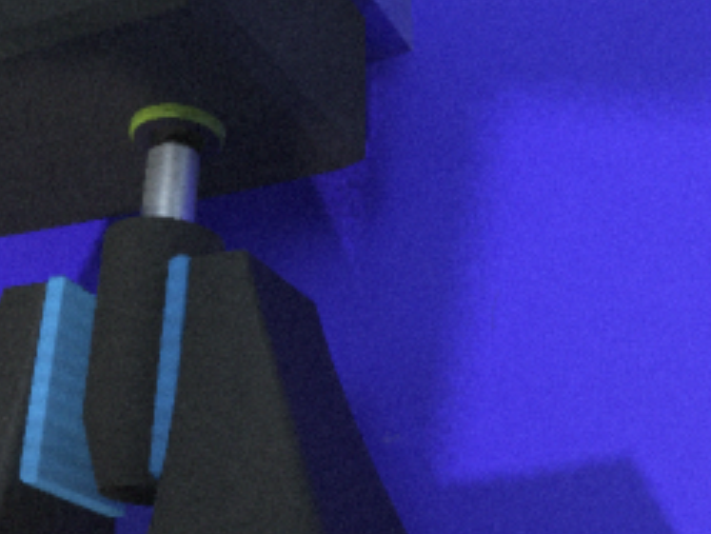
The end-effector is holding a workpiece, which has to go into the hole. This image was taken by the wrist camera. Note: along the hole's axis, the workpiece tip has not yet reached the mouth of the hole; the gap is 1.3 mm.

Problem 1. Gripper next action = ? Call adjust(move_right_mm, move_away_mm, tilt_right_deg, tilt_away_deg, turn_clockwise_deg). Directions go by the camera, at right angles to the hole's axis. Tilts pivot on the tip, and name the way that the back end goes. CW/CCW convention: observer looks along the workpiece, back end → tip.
adjust(0.0, 0.0, 0, 0, 0)
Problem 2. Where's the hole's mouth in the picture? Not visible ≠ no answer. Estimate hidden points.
(176, 140)
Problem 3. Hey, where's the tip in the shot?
(174, 151)
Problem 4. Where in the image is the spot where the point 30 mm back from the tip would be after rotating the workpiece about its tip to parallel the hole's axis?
(146, 422)
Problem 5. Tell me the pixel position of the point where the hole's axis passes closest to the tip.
(175, 151)
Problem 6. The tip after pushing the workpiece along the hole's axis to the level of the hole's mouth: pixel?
(176, 140)
